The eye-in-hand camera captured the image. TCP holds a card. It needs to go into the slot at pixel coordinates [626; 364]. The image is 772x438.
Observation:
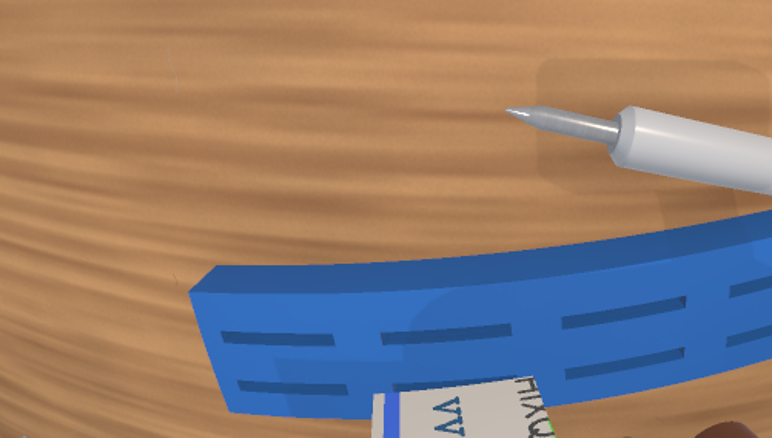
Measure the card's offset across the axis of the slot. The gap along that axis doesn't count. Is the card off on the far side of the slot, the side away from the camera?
No
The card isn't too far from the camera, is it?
No, it isn't.
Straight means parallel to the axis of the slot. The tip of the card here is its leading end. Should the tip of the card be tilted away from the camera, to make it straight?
Yes
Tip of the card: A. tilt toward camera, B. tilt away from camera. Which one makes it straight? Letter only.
B
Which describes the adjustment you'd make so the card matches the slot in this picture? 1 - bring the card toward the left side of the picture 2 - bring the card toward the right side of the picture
2
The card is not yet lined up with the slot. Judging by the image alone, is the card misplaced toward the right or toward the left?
Toward the left
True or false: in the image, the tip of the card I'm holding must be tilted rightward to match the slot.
True
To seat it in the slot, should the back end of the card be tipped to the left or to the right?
left
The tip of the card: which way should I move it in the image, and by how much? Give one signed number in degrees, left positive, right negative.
-6°
